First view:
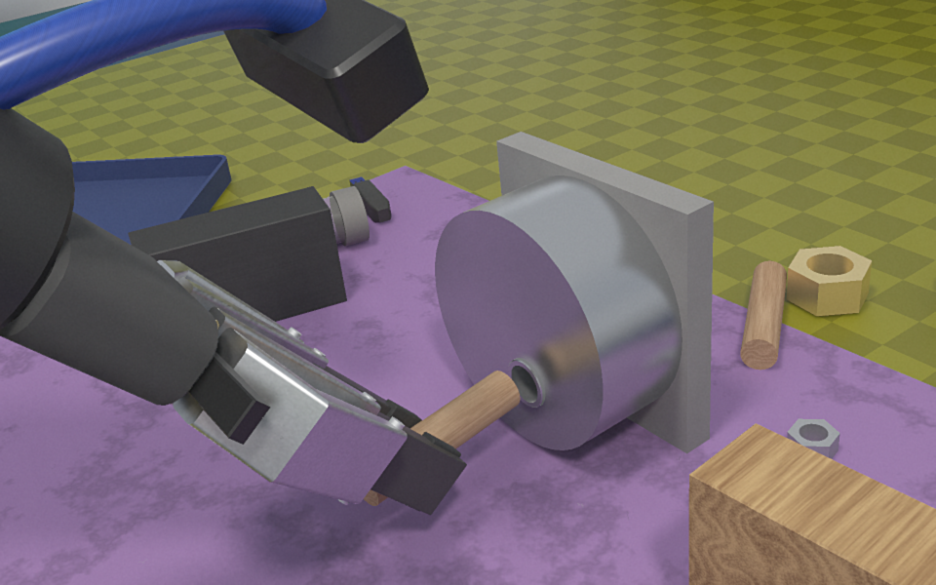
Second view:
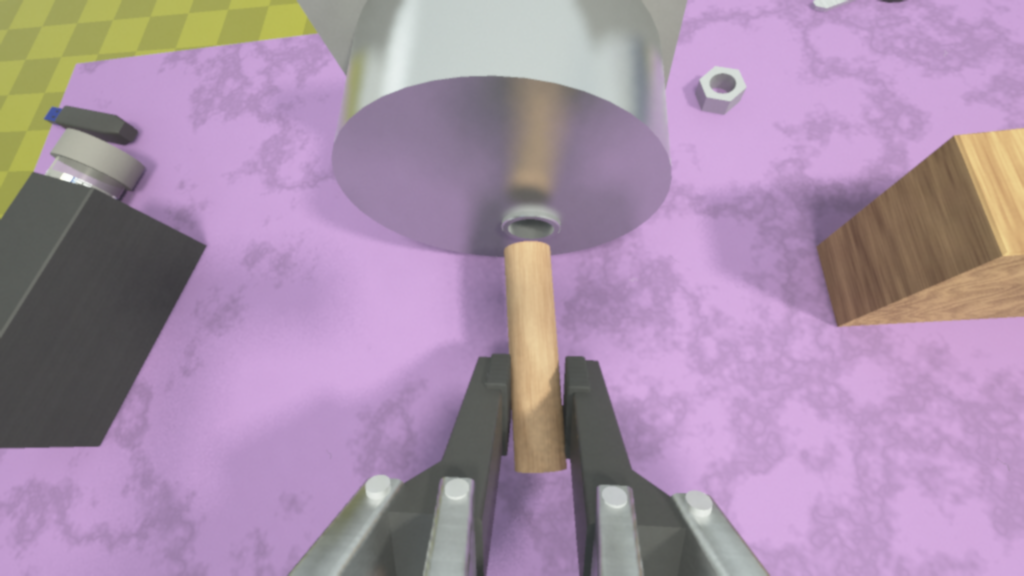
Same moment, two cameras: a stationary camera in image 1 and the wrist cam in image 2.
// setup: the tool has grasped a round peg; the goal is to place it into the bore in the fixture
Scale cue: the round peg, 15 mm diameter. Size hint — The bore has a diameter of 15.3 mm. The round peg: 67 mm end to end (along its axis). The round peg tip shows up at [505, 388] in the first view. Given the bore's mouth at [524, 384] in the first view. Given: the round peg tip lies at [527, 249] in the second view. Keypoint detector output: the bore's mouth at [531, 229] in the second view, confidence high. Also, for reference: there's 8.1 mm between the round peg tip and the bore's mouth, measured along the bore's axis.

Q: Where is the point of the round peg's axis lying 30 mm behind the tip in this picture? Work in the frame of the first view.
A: [445, 430]
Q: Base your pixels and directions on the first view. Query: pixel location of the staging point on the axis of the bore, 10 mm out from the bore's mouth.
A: [503, 395]
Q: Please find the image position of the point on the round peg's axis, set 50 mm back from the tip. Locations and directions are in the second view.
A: [537, 408]
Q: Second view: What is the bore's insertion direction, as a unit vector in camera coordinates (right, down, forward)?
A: [0.04, -0.95, 0.31]
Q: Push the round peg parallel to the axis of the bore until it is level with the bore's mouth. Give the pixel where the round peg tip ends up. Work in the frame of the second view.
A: [527, 227]
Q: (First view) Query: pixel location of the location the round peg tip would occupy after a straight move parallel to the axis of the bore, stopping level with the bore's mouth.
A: [522, 379]
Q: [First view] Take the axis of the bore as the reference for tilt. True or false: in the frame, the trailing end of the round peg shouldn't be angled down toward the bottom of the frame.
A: True
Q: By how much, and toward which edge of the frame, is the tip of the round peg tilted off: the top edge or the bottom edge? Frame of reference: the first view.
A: 5° toward the top edge
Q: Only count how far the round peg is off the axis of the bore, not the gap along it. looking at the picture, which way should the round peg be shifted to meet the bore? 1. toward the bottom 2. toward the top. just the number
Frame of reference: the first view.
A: 1
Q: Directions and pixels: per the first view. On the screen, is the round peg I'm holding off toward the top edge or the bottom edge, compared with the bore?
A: top
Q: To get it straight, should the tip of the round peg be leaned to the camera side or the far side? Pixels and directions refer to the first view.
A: Lean it 2° to the camera side.
